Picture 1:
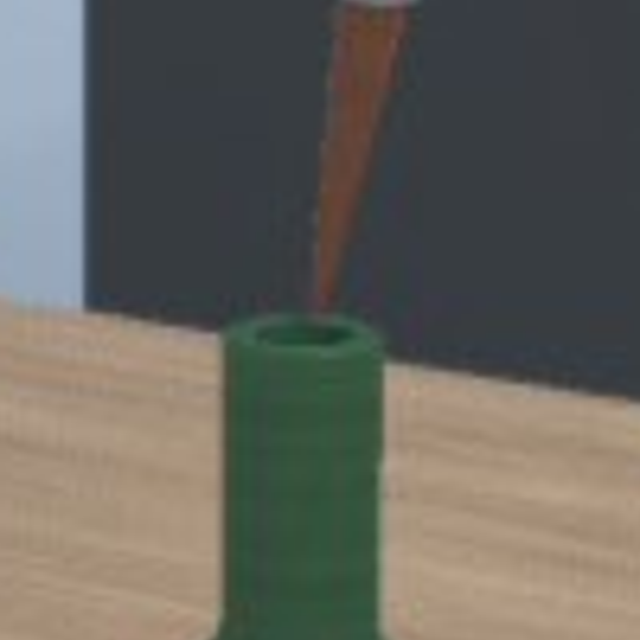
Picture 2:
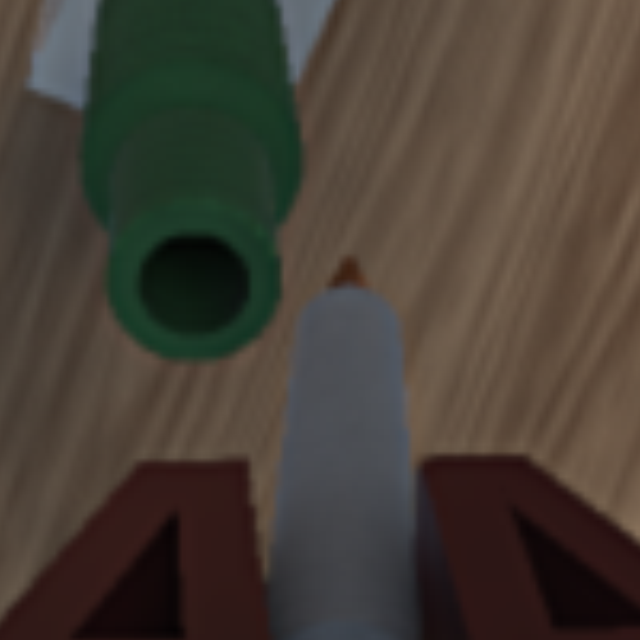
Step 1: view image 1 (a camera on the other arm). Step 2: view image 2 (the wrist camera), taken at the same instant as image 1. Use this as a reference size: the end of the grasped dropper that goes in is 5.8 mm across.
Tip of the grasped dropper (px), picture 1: (316, 307)
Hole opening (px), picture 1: (303, 333)
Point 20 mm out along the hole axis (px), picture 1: (306, 113)
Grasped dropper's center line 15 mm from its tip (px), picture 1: (347, 135)
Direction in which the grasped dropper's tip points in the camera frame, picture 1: [-0.18, 0.97, 0.13]
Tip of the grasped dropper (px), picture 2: (348, 262)
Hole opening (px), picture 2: (194, 284)
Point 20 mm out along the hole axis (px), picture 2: (196, 375)
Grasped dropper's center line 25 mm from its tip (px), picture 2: (347, 328)
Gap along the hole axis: 5.6 mm
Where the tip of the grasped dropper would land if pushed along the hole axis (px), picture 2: (344, 239)
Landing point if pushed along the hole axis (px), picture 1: (315, 371)

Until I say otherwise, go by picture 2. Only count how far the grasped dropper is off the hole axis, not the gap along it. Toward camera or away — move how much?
2.6 mm away from the camera.

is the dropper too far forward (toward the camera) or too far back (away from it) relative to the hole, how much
too far forward, 2.6 mm

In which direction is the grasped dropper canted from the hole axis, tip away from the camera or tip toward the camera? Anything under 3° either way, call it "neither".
Away

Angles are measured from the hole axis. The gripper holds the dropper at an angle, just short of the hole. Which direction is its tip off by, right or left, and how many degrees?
Right, 3.1 degrees

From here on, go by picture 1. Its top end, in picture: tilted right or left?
right

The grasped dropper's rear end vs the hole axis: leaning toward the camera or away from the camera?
Away

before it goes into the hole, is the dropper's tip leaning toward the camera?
yes
